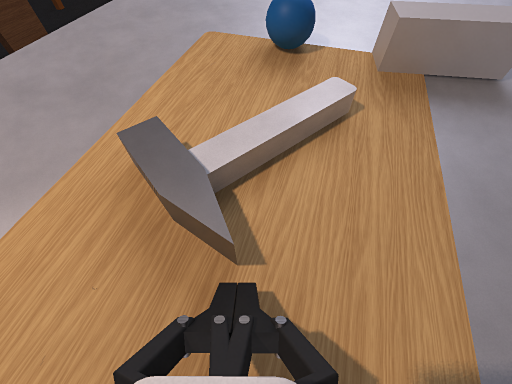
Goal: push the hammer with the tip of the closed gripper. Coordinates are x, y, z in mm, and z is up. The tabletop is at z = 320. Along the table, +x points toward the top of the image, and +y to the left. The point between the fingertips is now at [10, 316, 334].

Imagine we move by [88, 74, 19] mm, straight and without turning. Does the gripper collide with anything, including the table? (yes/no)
yes

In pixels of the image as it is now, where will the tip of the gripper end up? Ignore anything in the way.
[134, 148]
